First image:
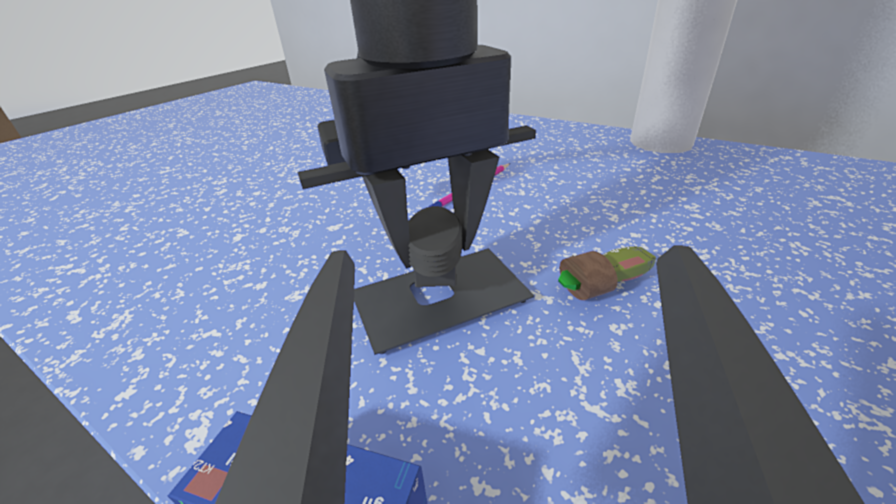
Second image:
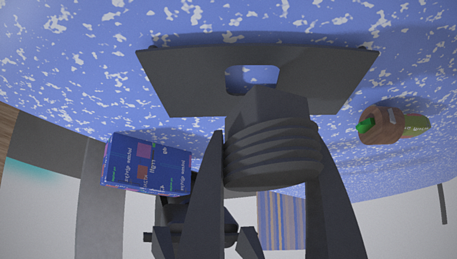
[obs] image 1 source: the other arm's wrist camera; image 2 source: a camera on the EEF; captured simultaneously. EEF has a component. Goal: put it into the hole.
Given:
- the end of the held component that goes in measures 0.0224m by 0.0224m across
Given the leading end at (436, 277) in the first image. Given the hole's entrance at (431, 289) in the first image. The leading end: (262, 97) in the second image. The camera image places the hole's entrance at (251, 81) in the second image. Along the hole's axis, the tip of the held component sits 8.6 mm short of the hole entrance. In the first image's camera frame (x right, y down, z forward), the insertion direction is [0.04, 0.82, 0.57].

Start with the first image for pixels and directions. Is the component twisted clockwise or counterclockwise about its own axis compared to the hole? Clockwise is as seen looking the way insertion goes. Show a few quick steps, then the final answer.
Across its leading end, its midline runs from (424, 278) to (449, 277)
Matched to the hole, that would run from (425, 281) to (448, 273)
So it's rolled about 24° clockwise
So: Clockwise

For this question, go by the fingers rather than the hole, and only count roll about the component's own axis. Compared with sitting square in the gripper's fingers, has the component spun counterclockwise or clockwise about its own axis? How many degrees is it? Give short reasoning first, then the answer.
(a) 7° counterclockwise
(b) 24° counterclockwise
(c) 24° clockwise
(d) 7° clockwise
Across its leading end, its midline runs from (424, 278) to (449, 277)
Square in the fingers, that would run from (425, 281) to (448, 273)
So it's rolled about 24° clockwise
So: c

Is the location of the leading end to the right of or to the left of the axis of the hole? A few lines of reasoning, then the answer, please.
Leading end at (436, 277), hole at (431, 289)
Gap along the axis ≈ 8.6 mm
Pushed straight in, it lands at (437, 287)
Its miss has a component of 6.5 px right
Scale that way ≈ 1.49 px/mm
Offset = 6.5 / 1.49 = 4.4 mm
So: Right

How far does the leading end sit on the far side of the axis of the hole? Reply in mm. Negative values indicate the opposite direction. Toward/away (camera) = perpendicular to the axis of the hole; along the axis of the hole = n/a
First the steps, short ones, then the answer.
The first image: leading end at (436, 277), hole at (431, 289)
The second image: leading end at (262, 97), hole at (251, 81)
Let g be the gap along the axis, d the offset away from the first image's camera, and s the offset to the right in the first image
s ≈ 4.4 mm
In the first image it looks 7.5 mm out along the axis: 0.76 g + 0.65 d - 0.01 s = 7.5
In the second image it looks 7.3 mm out along the axis: 0.82 g - 0.52 d + 0.24 s = 7.3
Solving: g = 8.6 mm, d = 1.6 mm
So: 1.6
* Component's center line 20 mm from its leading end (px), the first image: (435, 253)
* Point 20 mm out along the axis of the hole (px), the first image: (429, 265)
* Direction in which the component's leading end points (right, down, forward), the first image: [0.04, 0.82, 0.58]
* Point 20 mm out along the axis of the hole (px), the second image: (254, 119)
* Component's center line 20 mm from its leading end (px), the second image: (265, 137)
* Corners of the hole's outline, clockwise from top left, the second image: (223, 65), (281, 65), (274, 95), (226, 96)
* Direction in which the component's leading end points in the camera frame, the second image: [-0.01, -0.92, 0.40]
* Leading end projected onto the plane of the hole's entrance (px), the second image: (261, 81)
